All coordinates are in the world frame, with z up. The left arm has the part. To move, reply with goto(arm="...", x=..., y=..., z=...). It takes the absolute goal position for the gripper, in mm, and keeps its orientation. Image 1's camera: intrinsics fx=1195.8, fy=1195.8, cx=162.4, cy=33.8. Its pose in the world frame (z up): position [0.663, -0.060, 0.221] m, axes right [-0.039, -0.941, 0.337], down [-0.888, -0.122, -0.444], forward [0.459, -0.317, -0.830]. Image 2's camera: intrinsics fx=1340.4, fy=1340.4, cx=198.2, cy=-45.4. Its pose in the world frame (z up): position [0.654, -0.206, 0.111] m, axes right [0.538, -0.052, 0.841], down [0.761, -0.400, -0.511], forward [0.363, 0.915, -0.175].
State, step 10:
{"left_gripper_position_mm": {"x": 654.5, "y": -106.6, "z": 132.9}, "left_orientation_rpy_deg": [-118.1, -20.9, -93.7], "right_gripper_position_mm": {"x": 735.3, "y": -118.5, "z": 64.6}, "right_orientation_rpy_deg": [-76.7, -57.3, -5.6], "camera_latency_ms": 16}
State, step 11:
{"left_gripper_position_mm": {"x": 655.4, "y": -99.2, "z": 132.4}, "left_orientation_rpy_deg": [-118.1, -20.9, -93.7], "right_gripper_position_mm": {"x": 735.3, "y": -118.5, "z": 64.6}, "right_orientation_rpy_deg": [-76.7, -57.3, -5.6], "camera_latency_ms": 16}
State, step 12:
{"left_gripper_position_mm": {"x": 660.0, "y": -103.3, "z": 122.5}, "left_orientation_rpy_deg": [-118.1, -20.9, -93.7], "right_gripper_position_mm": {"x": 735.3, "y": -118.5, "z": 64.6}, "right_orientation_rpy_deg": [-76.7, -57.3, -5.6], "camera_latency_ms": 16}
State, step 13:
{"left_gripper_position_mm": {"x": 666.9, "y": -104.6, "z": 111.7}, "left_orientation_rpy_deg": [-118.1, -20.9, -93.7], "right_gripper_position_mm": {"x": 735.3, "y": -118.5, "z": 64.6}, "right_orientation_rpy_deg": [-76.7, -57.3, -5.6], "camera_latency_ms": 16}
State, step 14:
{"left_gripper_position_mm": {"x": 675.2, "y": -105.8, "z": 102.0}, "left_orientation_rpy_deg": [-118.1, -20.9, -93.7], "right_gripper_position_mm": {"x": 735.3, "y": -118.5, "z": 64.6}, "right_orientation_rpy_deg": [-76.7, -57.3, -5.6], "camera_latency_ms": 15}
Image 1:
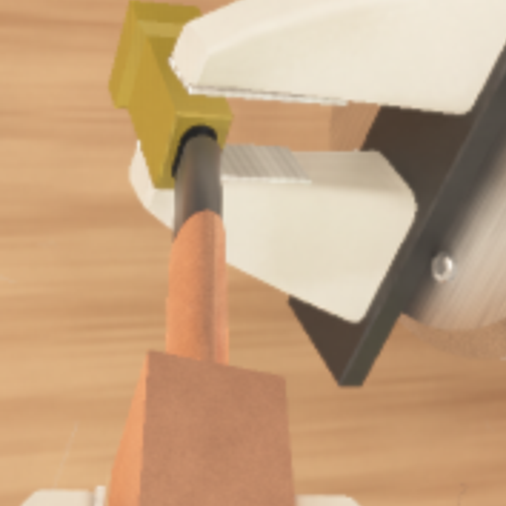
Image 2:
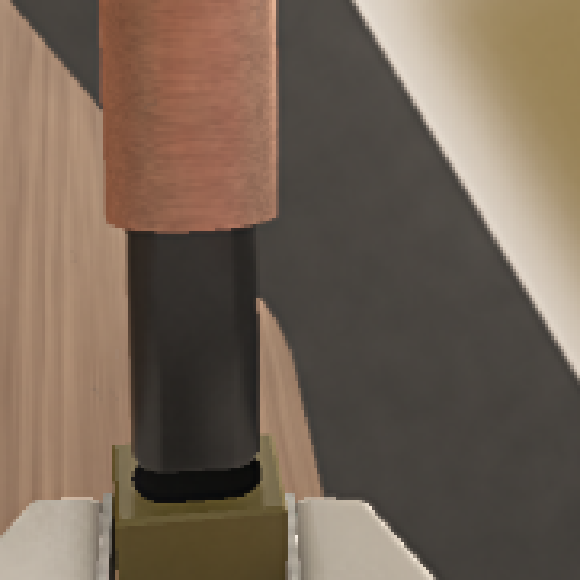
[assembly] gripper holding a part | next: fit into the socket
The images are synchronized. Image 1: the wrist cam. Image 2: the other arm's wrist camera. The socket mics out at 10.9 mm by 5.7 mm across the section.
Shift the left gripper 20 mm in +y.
goto(arm="left", x=675.2, y=-85.8, z=102.0)
